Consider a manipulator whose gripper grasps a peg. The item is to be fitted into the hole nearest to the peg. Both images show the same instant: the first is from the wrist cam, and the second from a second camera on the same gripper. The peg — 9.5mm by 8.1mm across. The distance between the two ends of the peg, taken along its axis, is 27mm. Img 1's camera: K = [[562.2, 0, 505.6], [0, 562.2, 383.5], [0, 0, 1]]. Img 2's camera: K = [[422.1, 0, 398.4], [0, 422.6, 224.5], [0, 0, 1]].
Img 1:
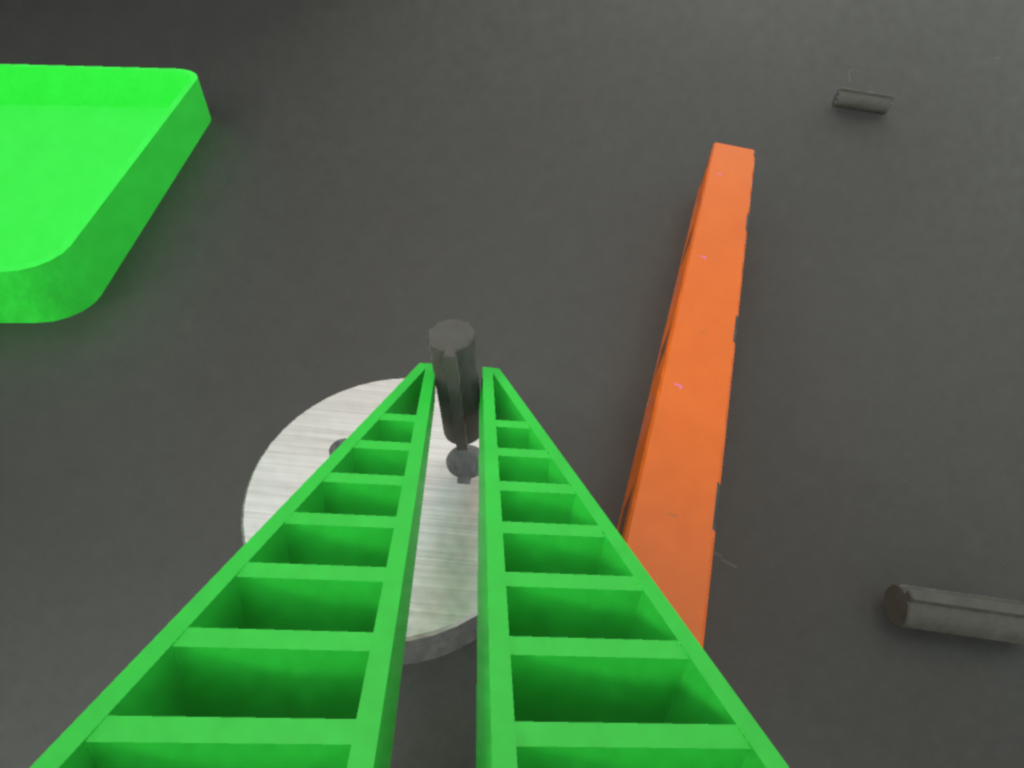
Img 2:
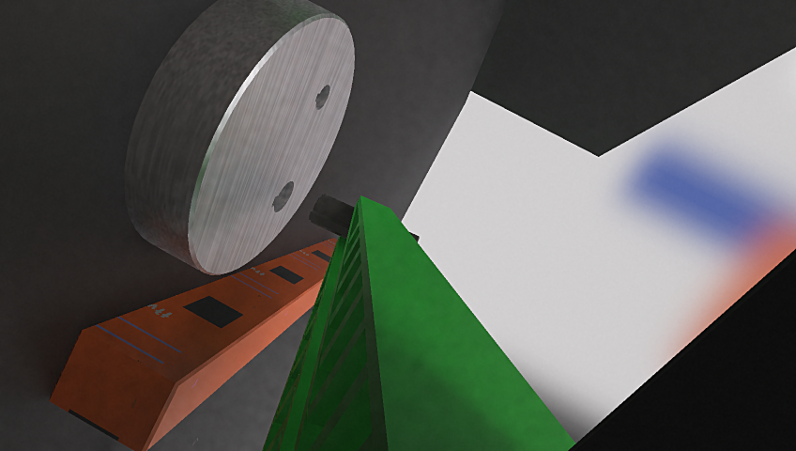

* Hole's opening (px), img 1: (466, 461)
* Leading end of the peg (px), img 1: (463, 430)
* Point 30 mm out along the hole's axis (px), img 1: (466, 363)
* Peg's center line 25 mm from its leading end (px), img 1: (452, 341)
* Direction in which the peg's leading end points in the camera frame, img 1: [0.02, 0.68, 0.74]
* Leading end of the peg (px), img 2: (317, 208)
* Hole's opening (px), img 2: (284, 196)
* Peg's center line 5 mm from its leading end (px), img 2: (335, 216)
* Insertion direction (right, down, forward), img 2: [-0.88, -0.47, 0.04]
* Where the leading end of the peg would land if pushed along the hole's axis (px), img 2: (288, 192)
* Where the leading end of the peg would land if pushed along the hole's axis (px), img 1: (463, 454)
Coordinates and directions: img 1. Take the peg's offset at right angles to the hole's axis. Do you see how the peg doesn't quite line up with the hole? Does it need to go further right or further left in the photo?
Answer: It needs to go further right.
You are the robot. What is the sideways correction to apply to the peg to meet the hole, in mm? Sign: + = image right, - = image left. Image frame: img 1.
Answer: +1 mm
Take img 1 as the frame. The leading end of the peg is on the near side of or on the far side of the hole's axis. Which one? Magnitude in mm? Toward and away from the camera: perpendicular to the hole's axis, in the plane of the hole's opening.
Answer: Far side, 2 mm
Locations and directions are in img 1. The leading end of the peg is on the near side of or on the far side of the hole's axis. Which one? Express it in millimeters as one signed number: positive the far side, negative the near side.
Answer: 2
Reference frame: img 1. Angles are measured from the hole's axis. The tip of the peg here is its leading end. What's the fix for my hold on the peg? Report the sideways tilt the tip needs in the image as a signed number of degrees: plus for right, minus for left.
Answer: -4°
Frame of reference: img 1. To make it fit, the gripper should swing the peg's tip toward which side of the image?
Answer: Left
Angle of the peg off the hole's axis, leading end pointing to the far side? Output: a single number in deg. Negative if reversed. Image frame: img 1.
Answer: 0
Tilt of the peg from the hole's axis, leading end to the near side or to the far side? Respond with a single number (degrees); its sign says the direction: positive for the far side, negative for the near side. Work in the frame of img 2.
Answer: 2
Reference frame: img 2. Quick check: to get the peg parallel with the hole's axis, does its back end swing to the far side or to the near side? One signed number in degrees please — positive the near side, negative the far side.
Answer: -2
